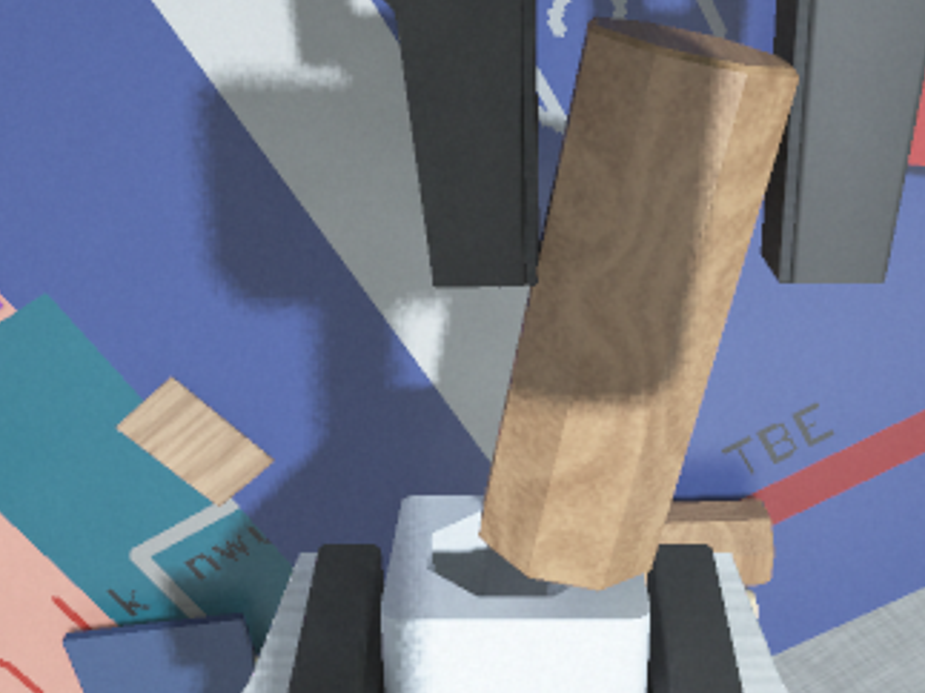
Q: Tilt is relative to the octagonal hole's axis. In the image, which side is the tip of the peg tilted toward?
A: Left
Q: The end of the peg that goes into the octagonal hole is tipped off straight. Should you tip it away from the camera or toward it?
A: toward
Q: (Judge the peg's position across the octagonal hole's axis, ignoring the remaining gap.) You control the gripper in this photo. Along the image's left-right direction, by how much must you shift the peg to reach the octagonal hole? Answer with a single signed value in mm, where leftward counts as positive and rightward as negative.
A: +4.9 mm
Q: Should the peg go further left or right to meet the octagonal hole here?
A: left
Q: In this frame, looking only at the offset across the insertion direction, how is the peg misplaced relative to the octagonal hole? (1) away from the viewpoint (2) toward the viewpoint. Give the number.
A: 2
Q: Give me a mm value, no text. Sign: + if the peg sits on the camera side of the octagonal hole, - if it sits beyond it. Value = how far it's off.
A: 4.0
